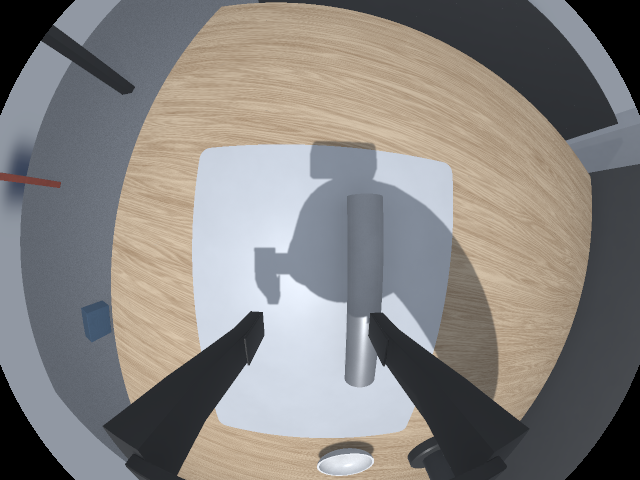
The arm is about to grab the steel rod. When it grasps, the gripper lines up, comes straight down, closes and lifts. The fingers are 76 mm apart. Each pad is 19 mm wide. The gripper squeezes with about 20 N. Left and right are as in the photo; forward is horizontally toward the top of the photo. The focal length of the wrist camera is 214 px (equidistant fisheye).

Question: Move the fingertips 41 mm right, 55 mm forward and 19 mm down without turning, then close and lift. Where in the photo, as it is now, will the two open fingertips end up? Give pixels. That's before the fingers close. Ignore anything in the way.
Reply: [320, 246] and [414, 246]

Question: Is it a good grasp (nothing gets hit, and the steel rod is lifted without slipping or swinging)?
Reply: No
